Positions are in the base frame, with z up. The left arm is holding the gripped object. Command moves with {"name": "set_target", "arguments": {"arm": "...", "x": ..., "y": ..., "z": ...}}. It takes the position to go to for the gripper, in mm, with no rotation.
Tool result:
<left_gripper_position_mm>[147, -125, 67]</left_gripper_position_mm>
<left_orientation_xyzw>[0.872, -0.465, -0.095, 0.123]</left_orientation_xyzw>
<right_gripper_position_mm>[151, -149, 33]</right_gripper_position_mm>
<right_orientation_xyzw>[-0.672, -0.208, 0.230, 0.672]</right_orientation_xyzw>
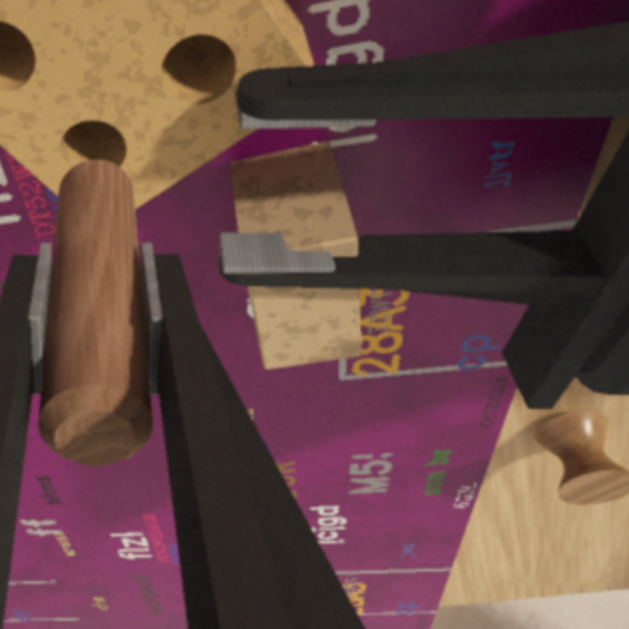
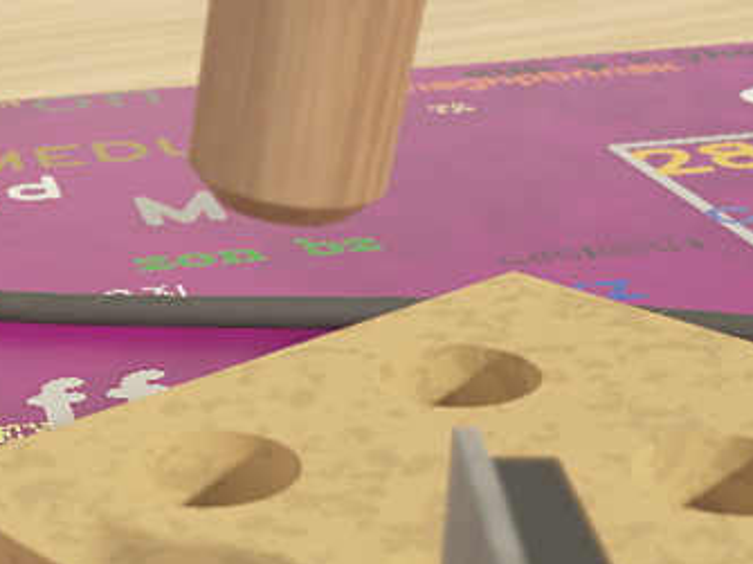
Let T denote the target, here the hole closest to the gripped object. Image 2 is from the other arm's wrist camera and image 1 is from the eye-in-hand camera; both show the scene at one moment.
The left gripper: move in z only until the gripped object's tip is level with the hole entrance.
{"name": "set_target", "arguments": {"arm": "left", "x": 147, "y": -125, "z": 48}}
